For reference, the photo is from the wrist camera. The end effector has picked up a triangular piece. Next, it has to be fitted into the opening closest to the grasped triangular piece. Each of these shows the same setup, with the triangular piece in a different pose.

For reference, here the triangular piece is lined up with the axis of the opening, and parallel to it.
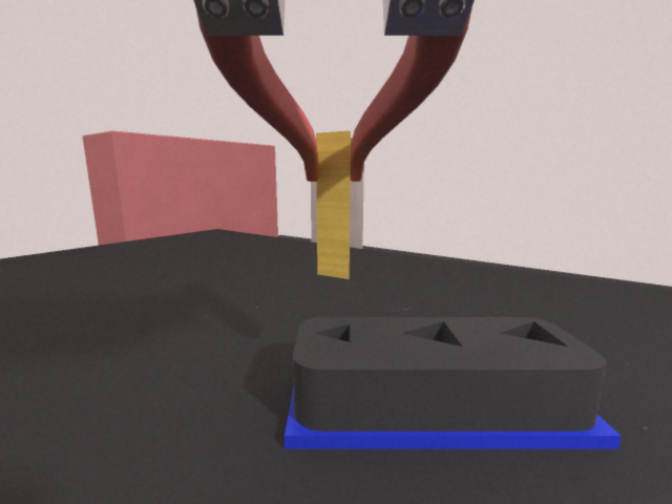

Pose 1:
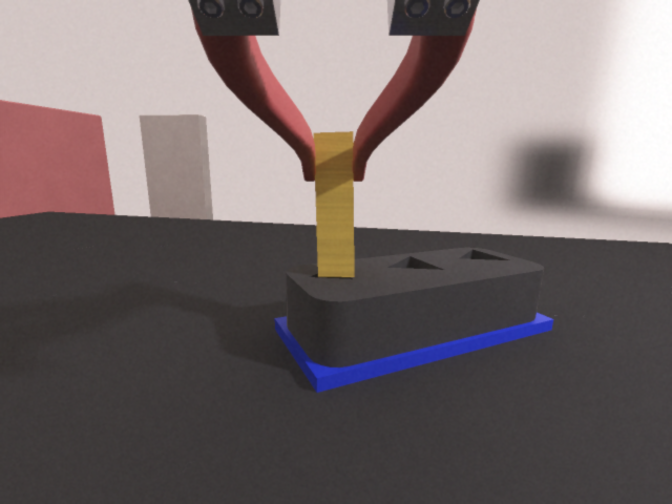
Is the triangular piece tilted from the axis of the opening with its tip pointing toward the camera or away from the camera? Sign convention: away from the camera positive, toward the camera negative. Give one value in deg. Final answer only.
-1
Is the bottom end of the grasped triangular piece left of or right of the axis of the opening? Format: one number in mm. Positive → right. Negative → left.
3
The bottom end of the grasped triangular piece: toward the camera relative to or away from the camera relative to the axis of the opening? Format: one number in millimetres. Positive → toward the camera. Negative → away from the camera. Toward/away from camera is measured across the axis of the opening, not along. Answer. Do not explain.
1
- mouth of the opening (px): (331, 274)
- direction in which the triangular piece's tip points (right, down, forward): [0.02, 0.97, 0.25]

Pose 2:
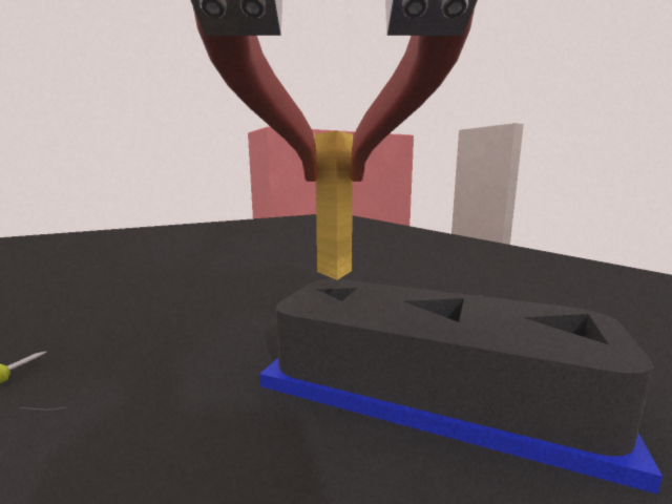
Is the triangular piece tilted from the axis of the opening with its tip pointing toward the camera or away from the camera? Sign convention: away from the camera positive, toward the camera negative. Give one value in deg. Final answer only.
0
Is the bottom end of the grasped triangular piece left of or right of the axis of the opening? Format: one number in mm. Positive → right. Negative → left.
-2
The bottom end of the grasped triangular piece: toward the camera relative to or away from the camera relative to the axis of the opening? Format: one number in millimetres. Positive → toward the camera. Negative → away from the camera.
1
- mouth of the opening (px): (338, 292)
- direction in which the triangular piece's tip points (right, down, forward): [0.01, 0.97, 0.24]

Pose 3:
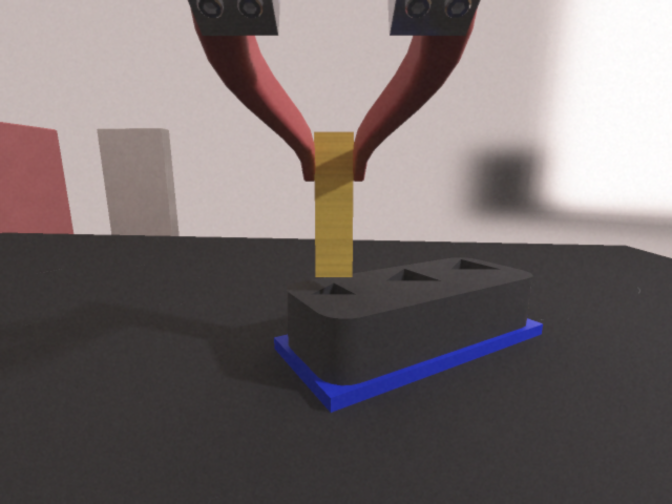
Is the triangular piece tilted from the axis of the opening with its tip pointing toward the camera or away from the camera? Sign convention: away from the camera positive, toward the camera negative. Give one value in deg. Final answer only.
0
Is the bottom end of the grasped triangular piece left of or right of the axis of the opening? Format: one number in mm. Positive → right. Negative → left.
0
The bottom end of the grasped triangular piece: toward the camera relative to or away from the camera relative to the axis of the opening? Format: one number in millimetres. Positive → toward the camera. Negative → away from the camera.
-1
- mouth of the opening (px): (333, 290)
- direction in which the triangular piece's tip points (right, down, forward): [0.00, 0.98, 0.22]

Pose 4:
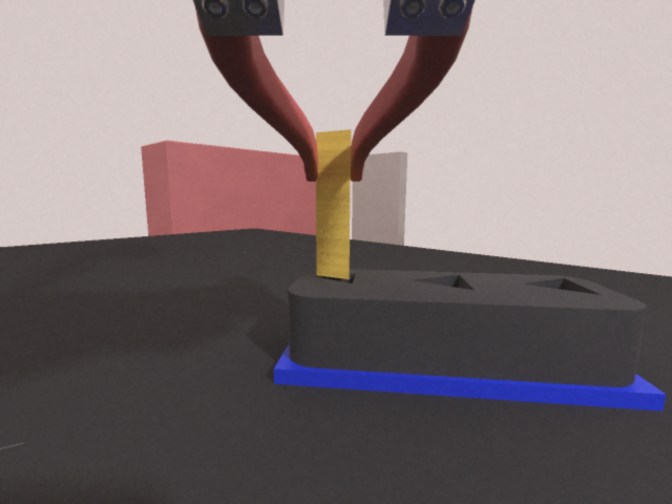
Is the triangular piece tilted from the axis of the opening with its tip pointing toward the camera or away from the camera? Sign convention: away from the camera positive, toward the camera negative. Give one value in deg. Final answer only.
0
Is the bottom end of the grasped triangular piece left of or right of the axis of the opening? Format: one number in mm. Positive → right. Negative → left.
-2
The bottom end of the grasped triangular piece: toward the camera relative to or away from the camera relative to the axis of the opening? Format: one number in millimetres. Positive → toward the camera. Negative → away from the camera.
0
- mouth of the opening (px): (341, 277)
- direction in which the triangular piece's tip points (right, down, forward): [-0.01, 0.99, 0.17]

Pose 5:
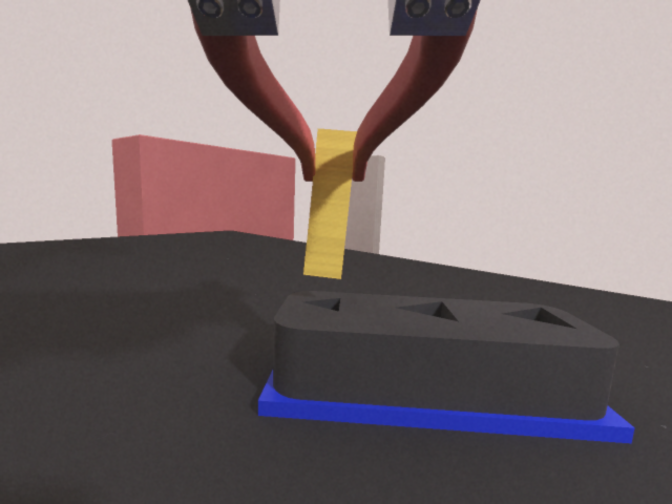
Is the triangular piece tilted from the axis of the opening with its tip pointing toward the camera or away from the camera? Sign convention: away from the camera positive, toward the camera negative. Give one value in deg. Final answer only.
-4
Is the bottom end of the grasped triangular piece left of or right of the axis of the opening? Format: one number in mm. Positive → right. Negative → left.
-2
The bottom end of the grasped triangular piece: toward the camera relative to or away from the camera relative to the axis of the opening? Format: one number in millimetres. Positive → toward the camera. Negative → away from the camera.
0
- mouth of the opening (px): (326, 303)
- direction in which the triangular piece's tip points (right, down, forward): [-0.10, 0.99, 0.10]
